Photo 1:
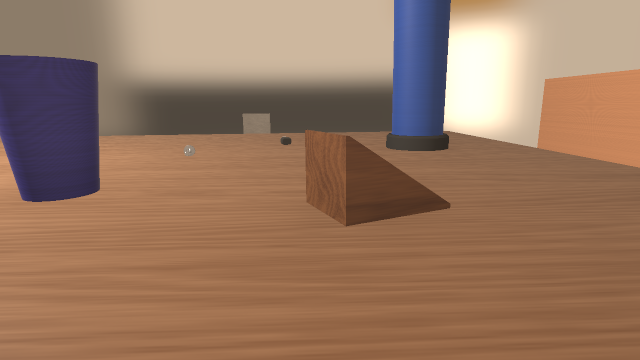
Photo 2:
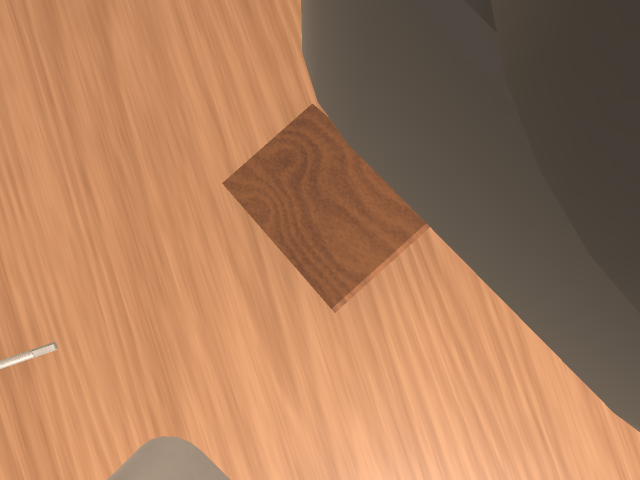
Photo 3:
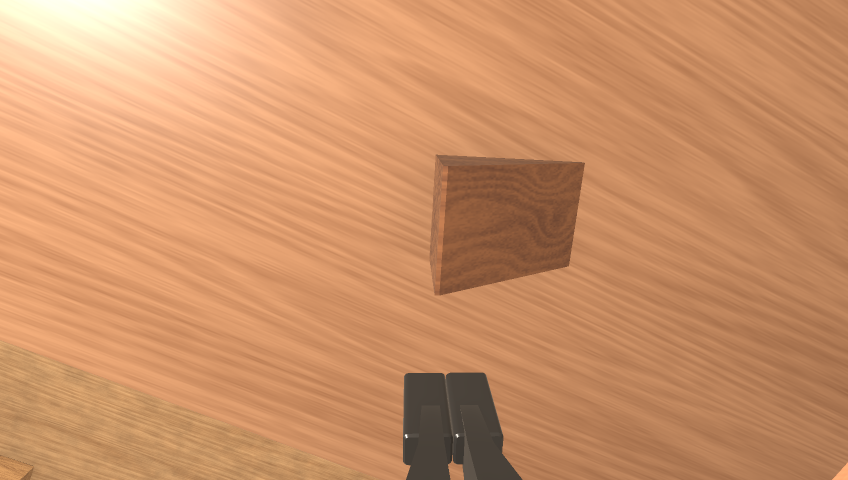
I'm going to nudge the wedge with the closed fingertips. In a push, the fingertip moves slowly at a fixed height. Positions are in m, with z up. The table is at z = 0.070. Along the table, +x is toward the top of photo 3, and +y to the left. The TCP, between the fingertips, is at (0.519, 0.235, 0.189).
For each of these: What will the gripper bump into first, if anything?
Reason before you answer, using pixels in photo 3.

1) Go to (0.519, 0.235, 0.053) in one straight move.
Path of the gripper's tip: (444, 385) to (425, 242)
Height above the table: 0.119 m to -0.017 m
After 0.070 m, a finger hits the wedge at (439, 294).
Answer: The wedge
